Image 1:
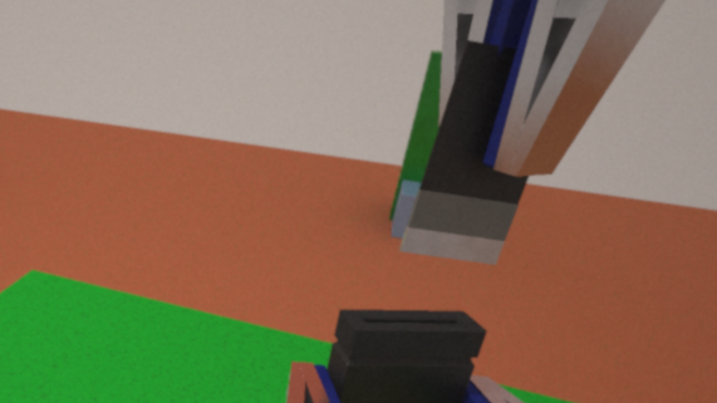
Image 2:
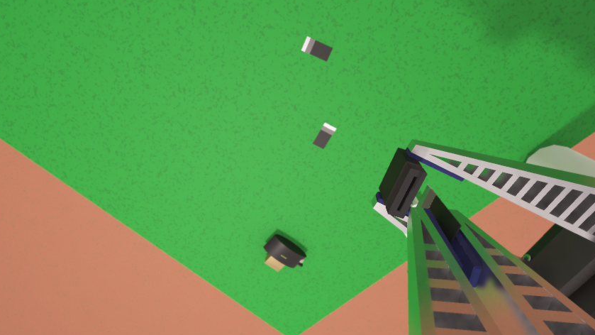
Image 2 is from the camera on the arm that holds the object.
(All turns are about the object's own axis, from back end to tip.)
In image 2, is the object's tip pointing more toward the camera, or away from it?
away
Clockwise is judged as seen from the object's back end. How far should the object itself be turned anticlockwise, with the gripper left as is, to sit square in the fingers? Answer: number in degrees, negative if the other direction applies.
17
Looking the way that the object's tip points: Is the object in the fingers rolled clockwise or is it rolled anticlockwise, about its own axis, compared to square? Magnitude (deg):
17° clockwise
